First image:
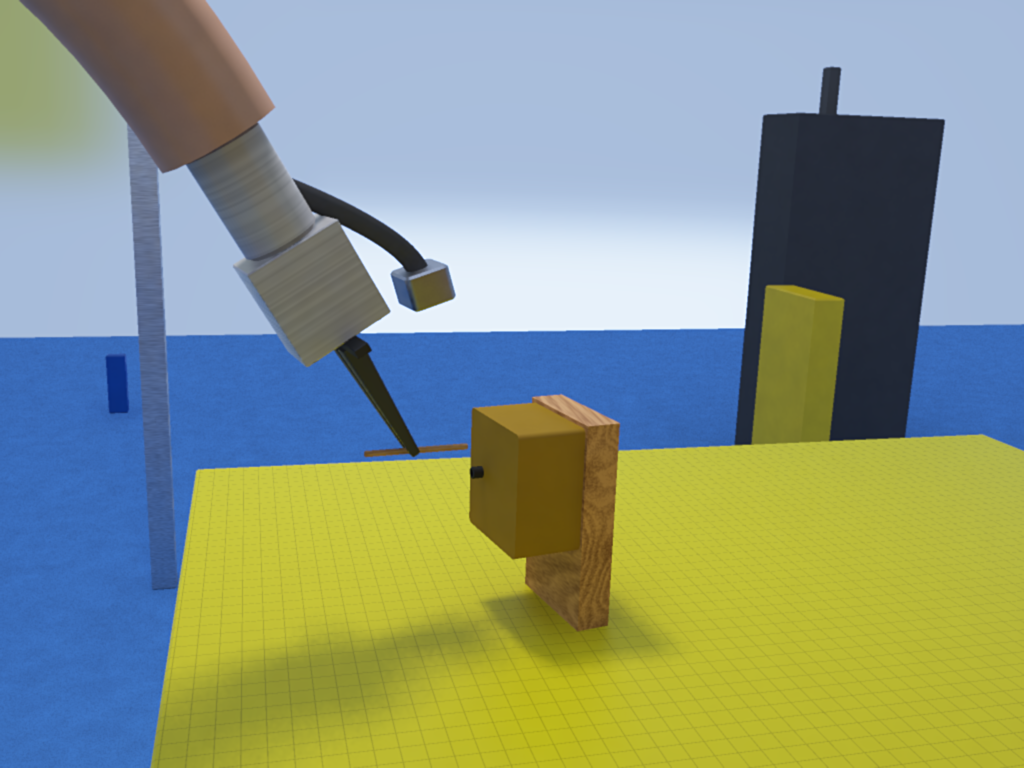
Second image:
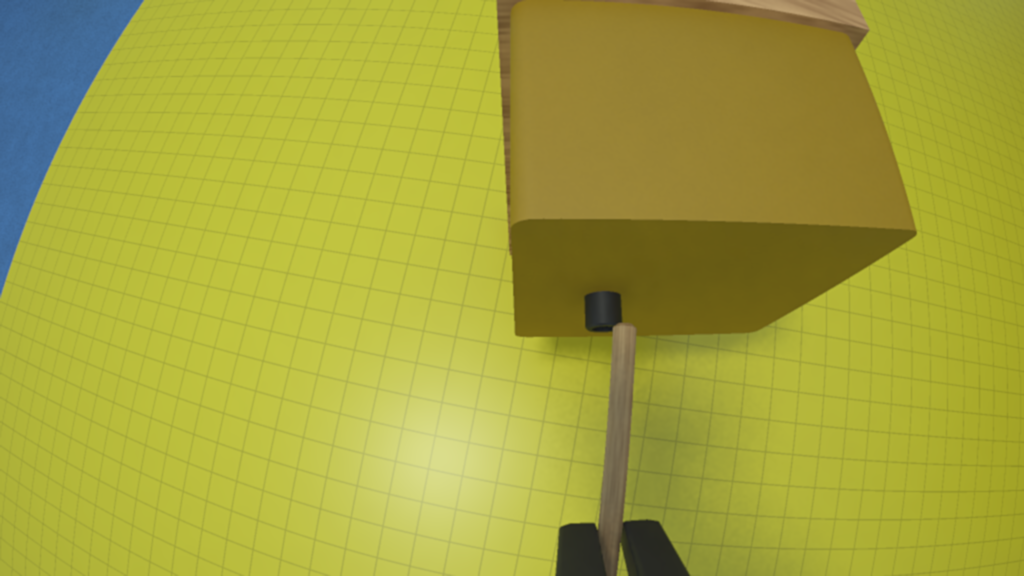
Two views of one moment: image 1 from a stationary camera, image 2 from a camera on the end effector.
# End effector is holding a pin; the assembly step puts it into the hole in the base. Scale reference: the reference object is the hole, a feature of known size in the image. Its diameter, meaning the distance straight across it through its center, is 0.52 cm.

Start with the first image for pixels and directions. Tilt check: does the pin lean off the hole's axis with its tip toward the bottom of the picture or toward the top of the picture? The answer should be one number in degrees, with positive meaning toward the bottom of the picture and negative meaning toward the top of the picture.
1

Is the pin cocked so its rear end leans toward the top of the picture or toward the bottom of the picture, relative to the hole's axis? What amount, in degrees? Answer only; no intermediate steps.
Up, 1°

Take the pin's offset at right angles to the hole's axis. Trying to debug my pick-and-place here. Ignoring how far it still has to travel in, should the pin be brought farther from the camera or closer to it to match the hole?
Farther

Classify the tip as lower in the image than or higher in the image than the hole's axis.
Higher

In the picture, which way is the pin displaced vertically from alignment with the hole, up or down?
Up

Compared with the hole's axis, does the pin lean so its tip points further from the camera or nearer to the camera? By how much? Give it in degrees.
Nearer, 5°

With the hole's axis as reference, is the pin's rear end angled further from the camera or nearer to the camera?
Further
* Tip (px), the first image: [467, 446]
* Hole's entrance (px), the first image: [471, 472]
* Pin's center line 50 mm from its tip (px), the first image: [392, 451]
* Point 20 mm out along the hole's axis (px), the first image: [443, 476]
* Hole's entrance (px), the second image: [604, 329]
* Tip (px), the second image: [624, 324]
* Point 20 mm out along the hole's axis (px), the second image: [607, 423]
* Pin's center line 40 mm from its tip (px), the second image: [607, 552]
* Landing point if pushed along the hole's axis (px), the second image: [623, 305]
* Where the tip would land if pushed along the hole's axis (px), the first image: [472, 445]

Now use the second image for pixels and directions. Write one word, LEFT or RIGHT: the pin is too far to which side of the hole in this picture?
RIGHT

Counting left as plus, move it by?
4 mm
